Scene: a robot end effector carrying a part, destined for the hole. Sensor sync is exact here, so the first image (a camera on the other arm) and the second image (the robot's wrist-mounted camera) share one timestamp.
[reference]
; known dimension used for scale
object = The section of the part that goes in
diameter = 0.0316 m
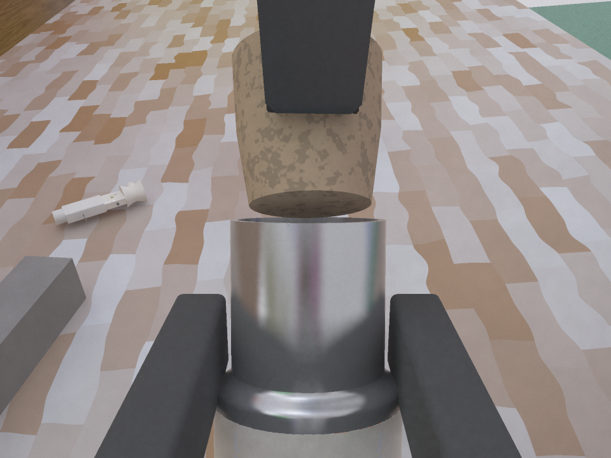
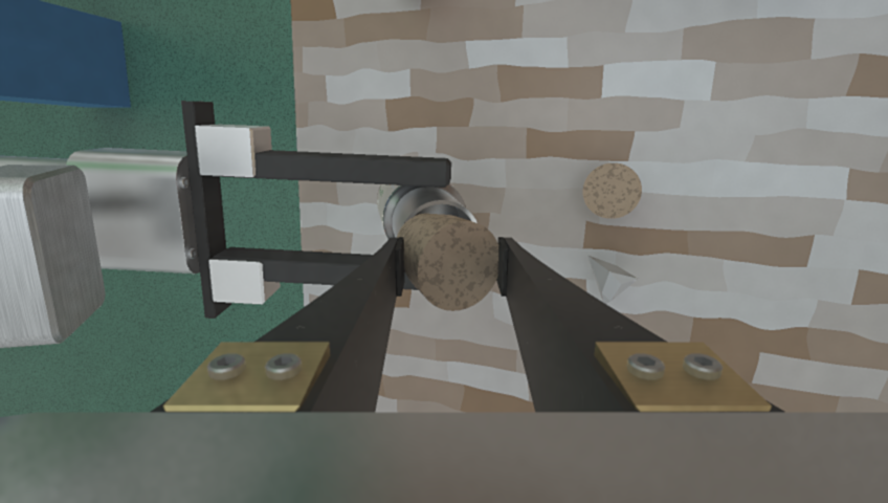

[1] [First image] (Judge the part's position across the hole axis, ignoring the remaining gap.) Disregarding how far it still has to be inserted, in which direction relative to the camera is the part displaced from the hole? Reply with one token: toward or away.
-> toward

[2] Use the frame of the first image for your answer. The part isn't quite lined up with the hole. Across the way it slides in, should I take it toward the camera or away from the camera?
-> away

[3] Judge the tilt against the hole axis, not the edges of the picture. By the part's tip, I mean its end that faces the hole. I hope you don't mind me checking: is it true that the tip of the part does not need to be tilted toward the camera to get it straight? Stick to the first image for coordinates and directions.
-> Yes

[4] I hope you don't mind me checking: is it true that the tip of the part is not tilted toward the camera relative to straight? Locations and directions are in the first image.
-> No

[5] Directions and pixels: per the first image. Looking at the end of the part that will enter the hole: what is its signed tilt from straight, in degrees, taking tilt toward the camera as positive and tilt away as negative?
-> 13.9°
